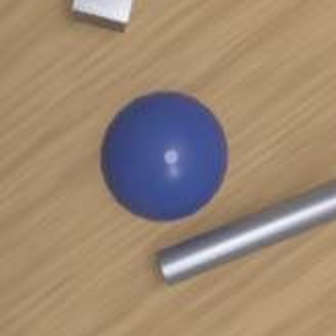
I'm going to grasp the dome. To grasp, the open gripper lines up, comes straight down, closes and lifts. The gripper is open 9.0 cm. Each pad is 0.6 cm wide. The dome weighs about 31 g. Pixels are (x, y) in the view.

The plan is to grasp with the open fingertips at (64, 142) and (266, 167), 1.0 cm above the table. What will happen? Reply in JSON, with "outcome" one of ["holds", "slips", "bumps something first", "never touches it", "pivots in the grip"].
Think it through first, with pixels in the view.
Way in: clear.
The fingers overlap it by 1.9 cm from their tips.
Width at the pads: 5.4 cm
Once gripped, the pads press on it about 20° from head-on.
Weight: about 31 g
Center of mass: (166, 157), 0.1 cm horizontally from the middle of where it's gripped
The pads can hold that.
Answer: {"outcome": "holds"}
